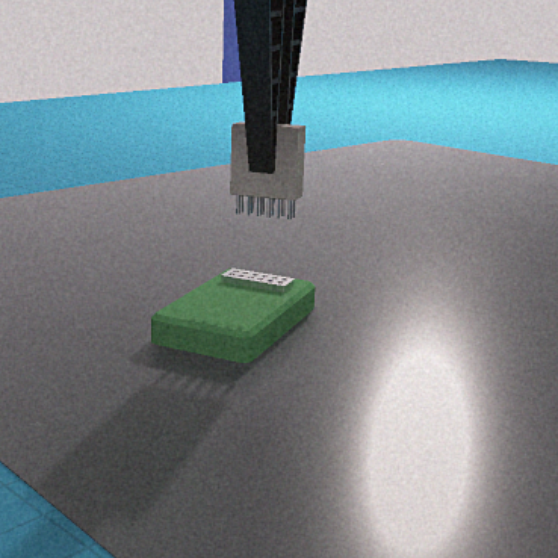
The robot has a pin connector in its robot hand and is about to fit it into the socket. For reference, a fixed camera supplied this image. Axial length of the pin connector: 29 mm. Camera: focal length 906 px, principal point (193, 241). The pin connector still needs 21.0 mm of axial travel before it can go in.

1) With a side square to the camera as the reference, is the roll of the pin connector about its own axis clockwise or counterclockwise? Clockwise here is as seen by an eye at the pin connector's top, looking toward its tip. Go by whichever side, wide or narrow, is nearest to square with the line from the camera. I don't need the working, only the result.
clockwise
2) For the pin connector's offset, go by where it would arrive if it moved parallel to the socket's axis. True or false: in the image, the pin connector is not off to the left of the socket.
True
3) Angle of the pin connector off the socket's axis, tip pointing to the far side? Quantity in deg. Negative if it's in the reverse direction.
-2
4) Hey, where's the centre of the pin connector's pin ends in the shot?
(265, 215)
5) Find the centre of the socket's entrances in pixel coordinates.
(257, 276)
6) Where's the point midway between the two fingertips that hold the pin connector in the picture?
(267, 168)
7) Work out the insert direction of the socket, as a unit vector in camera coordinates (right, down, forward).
[-0.01, 0.96, 0.27]
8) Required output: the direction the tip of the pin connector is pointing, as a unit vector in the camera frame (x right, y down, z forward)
[-0.02, 0.97, 0.24]
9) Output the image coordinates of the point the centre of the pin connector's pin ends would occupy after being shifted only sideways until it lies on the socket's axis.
(259, 215)
